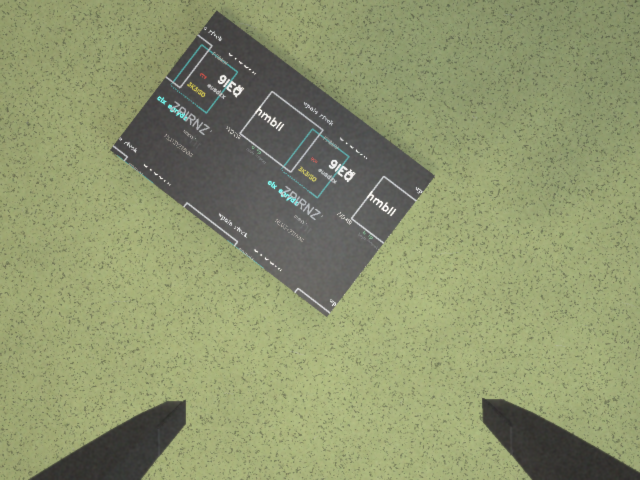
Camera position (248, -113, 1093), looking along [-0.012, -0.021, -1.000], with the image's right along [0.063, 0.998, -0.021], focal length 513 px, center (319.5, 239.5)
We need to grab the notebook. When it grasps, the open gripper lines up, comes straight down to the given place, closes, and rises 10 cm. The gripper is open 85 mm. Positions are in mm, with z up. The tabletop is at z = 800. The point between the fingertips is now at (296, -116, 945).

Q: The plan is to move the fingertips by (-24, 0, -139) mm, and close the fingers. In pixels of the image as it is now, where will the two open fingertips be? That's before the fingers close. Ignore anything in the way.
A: (253, 288) and (405, 286)

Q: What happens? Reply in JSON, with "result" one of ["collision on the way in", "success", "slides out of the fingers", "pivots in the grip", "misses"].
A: {"result": "slides out of the fingers"}

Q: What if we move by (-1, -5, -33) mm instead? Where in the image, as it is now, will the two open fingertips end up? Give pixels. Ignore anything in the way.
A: (199, 379) and (440, 377)

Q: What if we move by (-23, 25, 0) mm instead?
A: (266, 328) and (564, 325)

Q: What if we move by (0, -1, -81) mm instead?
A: (236, 353) and (427, 351)

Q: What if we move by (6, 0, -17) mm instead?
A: (201, 414) and (468, 413)

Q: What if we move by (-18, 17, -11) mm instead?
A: (248, 339) and (525, 337)

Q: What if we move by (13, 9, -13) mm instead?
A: (228, 436) and (501, 435)

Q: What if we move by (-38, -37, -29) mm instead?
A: (98, 282) and (342, 279)
